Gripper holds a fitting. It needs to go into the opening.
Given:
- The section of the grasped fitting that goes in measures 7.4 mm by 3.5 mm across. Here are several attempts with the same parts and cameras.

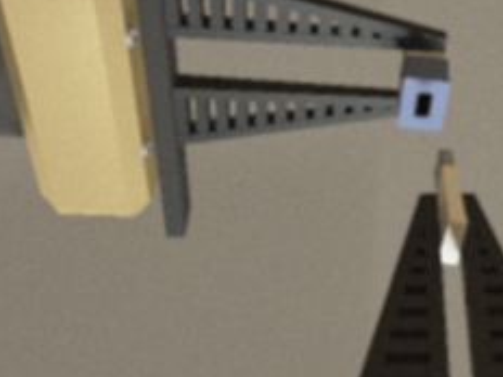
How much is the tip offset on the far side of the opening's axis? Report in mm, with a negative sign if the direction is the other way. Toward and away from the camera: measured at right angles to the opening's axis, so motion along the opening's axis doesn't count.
0

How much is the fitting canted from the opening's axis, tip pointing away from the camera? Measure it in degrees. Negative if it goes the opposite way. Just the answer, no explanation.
9.7
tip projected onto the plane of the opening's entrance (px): [440, 103]

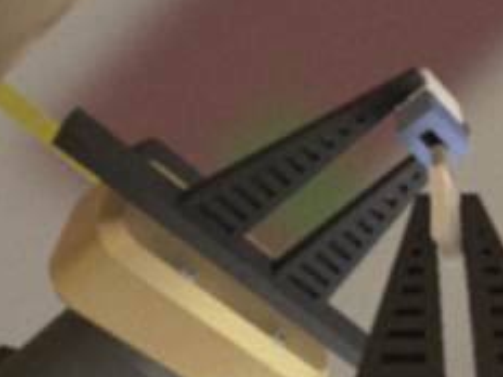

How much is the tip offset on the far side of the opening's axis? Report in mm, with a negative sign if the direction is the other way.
-3

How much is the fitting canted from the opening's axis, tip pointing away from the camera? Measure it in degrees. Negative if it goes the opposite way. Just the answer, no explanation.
-1.9
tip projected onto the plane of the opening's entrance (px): [436, 131]

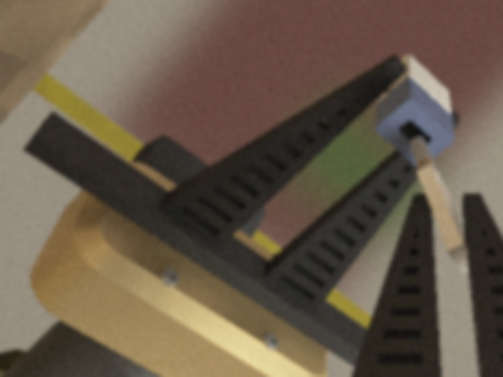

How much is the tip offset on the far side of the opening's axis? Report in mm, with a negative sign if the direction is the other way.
1

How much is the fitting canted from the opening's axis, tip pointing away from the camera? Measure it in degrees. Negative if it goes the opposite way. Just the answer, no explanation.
-14.7
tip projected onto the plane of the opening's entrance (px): [419, 138]

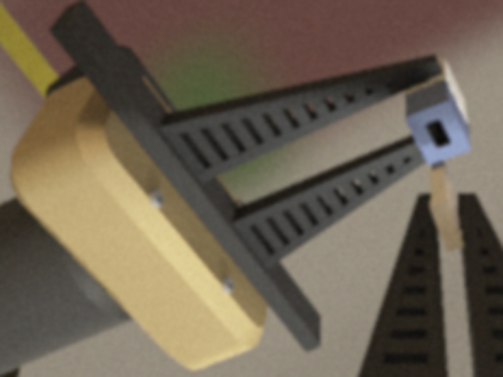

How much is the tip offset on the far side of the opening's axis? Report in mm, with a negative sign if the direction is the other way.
3

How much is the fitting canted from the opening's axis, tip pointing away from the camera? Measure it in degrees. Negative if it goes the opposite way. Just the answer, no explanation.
17.3
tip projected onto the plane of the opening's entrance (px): [439, 144]

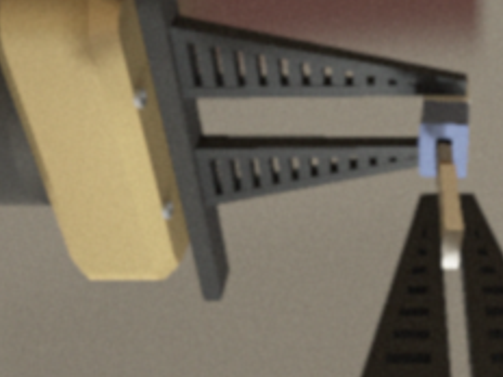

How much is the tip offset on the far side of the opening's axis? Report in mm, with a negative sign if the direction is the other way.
-4
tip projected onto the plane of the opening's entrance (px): [444, 137]

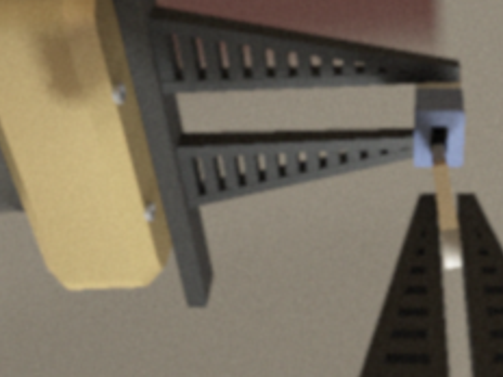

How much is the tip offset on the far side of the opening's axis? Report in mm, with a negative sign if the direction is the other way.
2

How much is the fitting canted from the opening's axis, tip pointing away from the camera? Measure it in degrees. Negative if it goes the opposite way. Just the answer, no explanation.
-0.2
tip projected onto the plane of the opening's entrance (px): [438, 146]

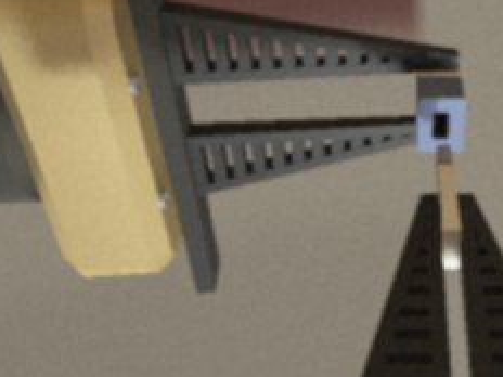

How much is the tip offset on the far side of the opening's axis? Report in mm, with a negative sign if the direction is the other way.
0

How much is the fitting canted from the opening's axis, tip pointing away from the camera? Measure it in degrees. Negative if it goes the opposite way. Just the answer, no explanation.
0.0
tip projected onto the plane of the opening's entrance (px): [440, 125]
